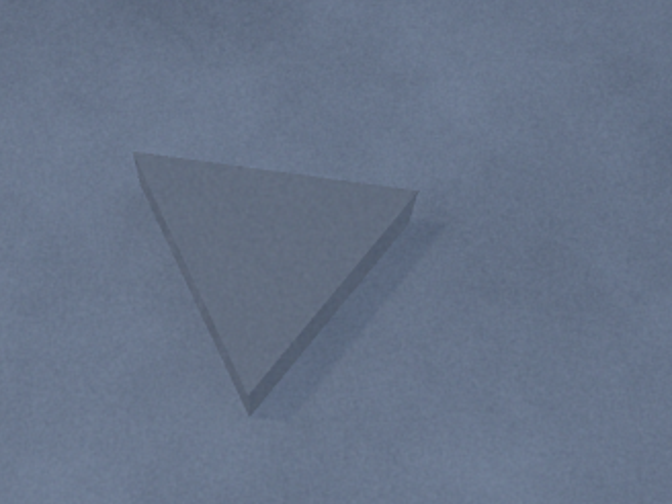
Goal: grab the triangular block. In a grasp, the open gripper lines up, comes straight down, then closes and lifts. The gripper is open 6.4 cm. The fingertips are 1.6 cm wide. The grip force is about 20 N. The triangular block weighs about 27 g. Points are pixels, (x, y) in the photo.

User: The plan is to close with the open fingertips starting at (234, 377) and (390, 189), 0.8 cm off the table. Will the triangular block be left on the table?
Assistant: Yes
